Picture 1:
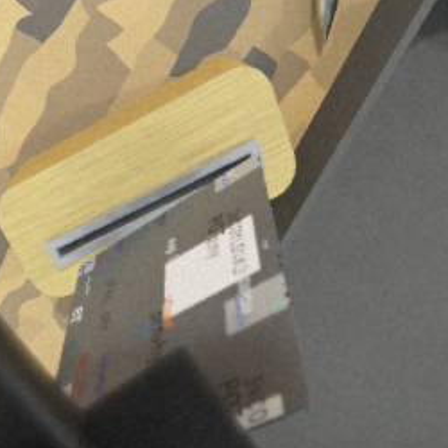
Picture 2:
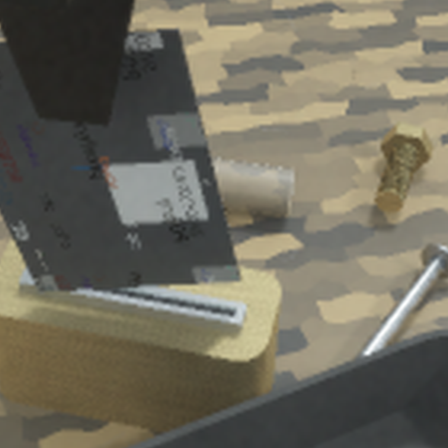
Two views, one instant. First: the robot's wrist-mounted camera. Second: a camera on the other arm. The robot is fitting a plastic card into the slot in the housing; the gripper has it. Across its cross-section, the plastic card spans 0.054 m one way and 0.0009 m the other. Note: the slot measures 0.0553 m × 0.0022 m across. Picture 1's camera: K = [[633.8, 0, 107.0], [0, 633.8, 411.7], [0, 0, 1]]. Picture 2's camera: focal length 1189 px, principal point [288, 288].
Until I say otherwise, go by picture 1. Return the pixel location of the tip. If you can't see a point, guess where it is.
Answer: [163, 214]
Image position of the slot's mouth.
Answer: [151, 207]
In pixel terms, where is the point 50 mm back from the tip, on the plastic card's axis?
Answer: [157, 333]
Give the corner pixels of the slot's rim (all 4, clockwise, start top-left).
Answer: [57, 249], [249, 154], [252, 162], [61, 256]
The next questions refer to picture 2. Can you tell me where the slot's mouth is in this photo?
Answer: [132, 293]
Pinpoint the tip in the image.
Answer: [139, 286]
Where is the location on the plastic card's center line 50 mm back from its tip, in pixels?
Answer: [92, 157]
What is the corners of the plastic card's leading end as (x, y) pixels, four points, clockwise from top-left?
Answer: [44, 289], [236, 279], [236, 282], [44, 292]
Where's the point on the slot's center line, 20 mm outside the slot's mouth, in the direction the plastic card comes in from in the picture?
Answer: [130, 239]
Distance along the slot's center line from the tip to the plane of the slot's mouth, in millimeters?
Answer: 4.9 mm
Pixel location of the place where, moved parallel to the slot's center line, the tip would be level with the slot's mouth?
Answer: [140, 298]
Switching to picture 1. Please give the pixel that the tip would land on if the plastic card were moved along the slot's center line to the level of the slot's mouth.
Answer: [162, 209]
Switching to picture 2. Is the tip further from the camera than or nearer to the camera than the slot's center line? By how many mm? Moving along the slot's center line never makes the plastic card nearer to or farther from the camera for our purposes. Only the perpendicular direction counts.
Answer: nearer, 2.2 mm
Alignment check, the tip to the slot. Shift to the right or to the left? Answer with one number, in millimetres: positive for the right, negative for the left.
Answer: -1.8
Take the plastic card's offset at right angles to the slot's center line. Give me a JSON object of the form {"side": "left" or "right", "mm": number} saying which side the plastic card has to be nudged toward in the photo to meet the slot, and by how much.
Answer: {"side": "left", "mm": 1.8}
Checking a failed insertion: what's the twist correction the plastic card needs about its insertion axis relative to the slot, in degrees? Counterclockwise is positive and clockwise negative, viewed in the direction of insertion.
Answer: -9.7°
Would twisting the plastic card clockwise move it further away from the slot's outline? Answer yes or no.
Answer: No
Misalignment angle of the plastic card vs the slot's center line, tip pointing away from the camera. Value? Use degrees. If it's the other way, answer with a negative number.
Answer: 6.1
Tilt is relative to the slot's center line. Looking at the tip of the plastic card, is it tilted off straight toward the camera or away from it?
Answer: Away
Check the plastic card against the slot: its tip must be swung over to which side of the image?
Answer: Left
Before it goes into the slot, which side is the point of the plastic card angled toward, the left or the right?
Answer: It's angled toward the right.
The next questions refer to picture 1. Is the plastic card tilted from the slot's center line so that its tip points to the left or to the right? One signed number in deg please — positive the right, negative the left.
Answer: 3.7
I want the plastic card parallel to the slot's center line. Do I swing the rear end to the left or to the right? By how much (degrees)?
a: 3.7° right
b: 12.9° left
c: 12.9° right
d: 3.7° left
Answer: a
